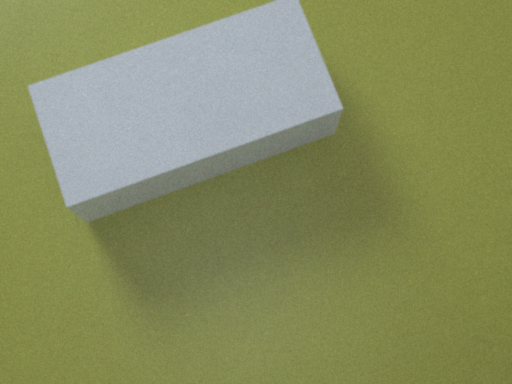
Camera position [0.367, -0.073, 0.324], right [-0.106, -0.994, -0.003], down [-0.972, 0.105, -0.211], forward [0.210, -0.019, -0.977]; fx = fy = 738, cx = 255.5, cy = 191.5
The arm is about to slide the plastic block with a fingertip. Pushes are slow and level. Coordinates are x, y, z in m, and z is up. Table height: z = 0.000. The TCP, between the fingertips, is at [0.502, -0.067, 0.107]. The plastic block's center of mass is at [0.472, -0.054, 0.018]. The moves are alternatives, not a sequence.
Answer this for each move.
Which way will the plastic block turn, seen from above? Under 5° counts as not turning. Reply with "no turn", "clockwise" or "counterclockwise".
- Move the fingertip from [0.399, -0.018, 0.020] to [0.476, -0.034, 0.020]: clockwise
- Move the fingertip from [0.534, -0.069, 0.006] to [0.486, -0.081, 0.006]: clockwise
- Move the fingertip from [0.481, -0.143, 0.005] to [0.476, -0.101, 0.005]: no turn
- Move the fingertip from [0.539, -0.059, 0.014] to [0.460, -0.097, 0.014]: clockwise
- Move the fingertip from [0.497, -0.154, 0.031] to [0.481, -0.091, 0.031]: no turn
